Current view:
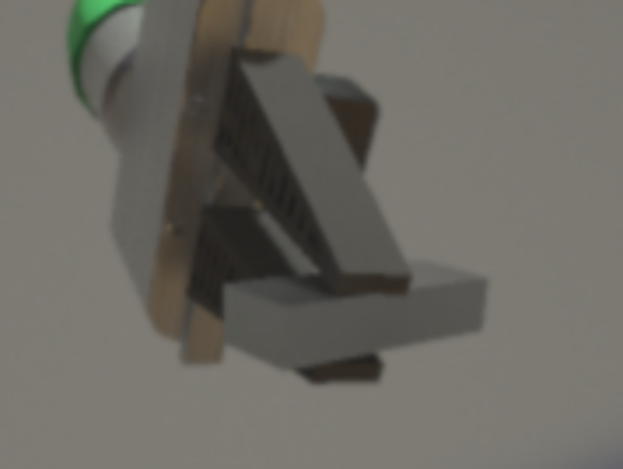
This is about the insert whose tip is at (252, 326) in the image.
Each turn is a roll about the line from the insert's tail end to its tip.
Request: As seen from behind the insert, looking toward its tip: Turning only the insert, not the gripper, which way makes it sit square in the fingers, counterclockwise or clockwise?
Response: counterclockwise

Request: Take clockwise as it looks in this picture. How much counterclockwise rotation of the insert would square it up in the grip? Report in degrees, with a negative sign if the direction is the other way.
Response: -16

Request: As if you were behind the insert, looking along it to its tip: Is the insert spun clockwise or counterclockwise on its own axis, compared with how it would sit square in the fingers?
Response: clockwise
